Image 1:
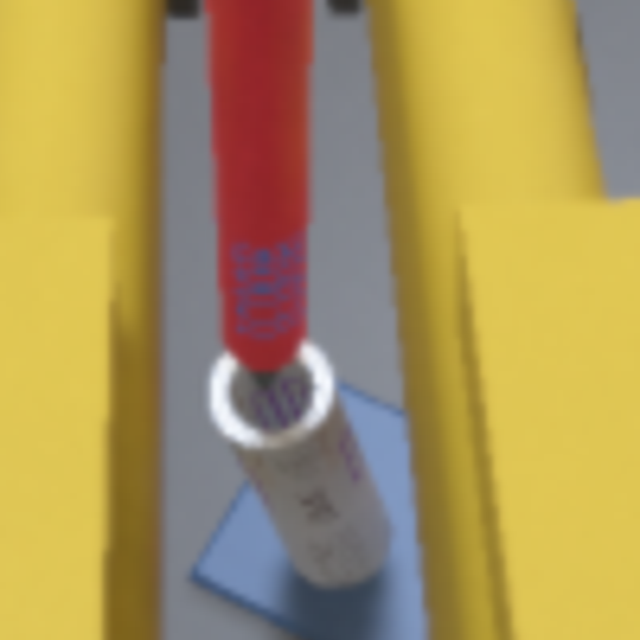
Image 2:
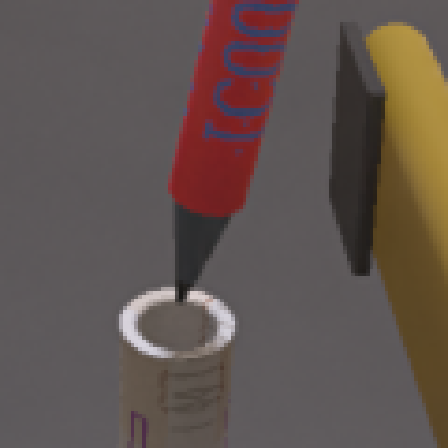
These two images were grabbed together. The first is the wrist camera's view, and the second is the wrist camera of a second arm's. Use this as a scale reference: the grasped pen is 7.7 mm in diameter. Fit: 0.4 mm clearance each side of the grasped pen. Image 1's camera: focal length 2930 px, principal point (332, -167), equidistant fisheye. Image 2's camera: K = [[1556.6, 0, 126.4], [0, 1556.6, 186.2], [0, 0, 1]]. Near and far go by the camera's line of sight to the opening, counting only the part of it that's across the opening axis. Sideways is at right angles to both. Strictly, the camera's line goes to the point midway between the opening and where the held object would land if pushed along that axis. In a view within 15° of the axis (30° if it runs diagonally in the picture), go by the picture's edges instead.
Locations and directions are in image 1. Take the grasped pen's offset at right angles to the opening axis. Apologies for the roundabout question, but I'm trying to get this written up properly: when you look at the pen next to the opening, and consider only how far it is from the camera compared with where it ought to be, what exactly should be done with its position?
Move it farther from the camera

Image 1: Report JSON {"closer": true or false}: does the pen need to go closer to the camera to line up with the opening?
{"closer": false}

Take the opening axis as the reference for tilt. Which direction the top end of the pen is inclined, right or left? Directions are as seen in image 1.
It is inclined to the right.

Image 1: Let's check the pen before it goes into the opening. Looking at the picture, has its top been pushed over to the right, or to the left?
Right

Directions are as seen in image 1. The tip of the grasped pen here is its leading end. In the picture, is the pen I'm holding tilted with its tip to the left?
Yes
